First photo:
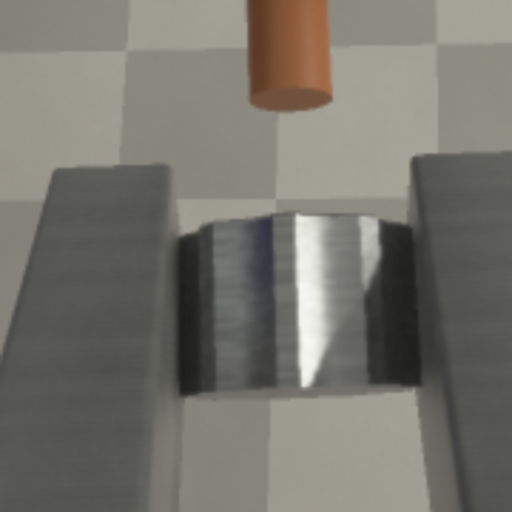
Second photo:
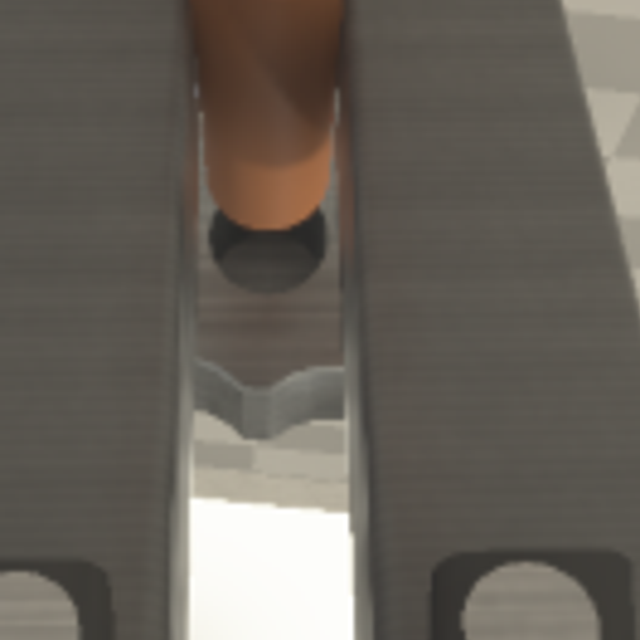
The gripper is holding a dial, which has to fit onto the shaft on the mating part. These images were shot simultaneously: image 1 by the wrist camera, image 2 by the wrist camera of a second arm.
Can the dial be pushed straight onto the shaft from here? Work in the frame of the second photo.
Yes. It's lined up and straight, so guide it straight on.

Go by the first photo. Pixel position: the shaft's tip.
(290, 100)

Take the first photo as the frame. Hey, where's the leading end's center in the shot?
(296, 234)

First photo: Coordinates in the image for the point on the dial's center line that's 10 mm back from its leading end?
(300, 355)

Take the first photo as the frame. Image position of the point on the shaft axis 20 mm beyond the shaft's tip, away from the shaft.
(299, 332)

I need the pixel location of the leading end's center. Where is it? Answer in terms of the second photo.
(268, 236)

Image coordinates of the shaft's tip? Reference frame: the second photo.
(267, 170)

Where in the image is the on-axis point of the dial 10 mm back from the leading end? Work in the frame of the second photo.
(268, 282)

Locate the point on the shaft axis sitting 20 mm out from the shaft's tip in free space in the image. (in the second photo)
(268, 273)

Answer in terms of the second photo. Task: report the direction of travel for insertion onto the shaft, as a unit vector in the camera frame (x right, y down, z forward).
[0.02, -0.44, -0.90]

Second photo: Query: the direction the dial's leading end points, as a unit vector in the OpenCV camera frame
[0.03, -0.44, -0.90]

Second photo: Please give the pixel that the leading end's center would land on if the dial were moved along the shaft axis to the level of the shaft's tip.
(268, 171)

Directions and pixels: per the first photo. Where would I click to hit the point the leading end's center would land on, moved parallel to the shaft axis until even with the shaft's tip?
(291, 99)

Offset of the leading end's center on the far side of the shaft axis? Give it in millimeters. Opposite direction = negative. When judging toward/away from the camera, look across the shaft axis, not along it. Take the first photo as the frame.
-0.1

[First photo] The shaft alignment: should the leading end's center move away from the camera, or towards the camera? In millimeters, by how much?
away, 0.1 mm
